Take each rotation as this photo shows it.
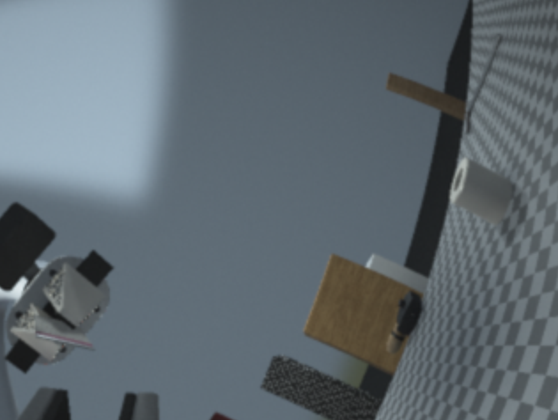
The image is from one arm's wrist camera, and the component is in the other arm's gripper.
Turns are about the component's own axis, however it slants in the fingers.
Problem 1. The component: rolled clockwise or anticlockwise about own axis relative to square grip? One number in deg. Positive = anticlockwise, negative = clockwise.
+25
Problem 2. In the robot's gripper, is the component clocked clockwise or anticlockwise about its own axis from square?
Anticlockwise
